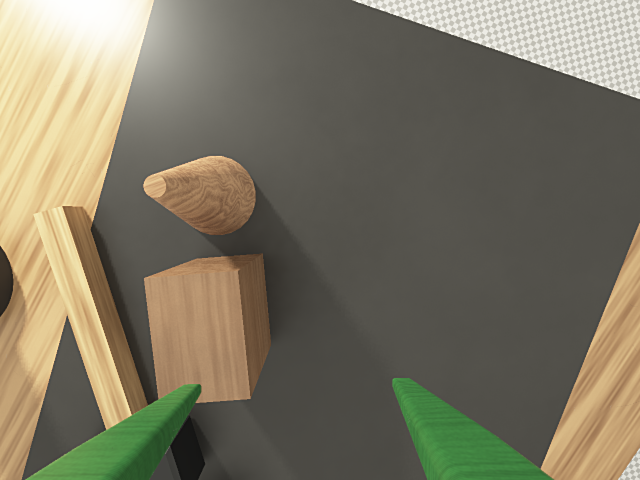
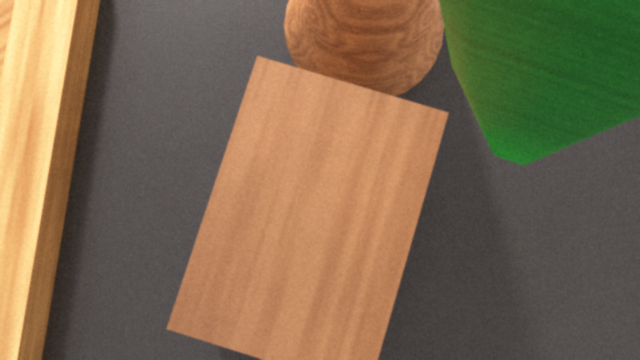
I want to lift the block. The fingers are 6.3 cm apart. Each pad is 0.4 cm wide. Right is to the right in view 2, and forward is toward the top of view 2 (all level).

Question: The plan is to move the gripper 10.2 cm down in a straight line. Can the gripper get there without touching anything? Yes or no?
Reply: No
